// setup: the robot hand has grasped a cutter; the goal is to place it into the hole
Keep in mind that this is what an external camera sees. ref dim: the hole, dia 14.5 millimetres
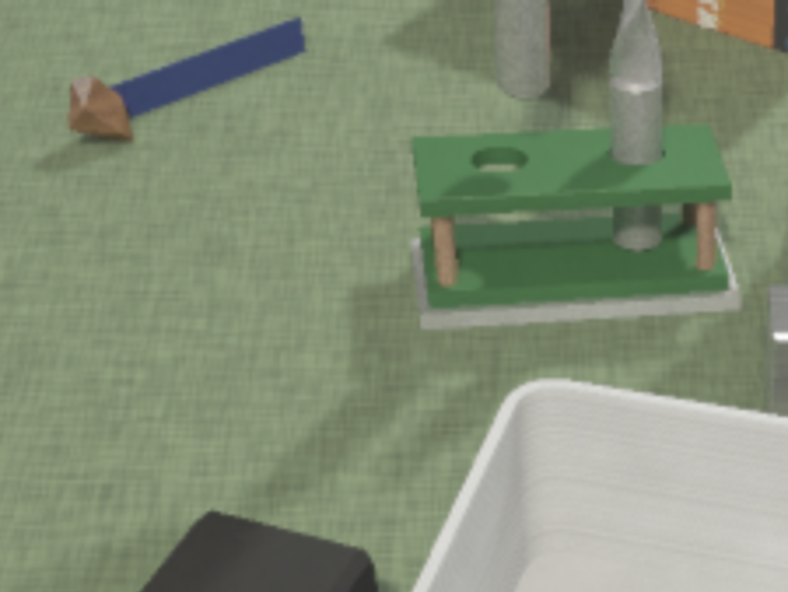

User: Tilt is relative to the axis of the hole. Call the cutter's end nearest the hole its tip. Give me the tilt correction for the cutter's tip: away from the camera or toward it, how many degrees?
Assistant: Toward the camera, 9°
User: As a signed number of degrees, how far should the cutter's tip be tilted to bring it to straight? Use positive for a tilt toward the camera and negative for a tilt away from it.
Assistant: +9°
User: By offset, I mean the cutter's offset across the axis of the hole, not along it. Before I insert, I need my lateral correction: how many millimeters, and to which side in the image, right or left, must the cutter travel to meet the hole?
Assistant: 7 mm, left
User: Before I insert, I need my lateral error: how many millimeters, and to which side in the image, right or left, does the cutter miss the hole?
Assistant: 7 mm, right
